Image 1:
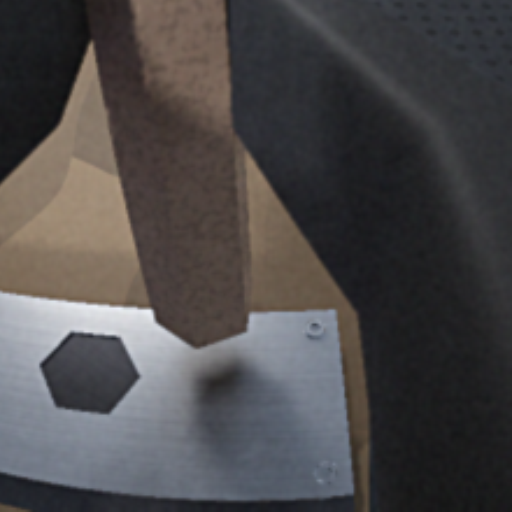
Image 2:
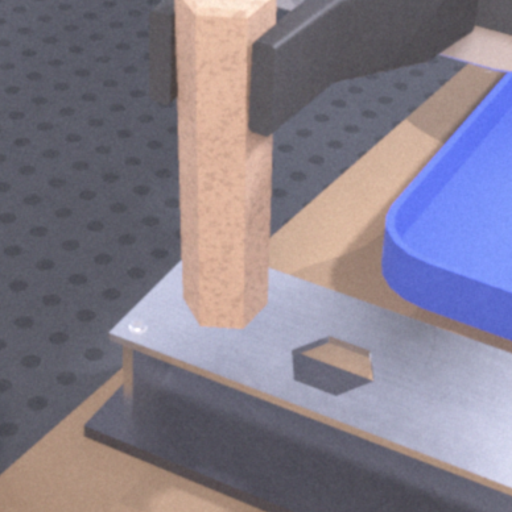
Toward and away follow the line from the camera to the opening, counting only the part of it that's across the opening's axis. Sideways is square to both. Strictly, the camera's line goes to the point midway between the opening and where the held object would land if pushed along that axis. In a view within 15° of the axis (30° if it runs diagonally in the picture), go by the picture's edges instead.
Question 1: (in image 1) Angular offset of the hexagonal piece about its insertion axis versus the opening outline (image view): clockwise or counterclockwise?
counterclockwise

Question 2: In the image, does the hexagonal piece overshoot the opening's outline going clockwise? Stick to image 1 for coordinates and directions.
No.

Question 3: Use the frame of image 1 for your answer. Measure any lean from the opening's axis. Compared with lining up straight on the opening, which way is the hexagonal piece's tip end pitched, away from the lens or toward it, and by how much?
Toward the lens, 8°

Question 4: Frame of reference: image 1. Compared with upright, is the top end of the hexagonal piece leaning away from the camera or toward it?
away

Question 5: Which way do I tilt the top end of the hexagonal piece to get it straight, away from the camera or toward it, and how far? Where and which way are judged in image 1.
Toward the camera, 8 degrees

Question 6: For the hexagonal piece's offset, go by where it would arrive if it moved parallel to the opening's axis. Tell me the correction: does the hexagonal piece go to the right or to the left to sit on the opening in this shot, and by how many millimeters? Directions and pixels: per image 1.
To the left, 28.7 millimeters

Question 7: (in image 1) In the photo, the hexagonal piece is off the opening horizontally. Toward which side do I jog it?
The left side

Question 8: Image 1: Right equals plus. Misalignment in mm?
28.7 mm
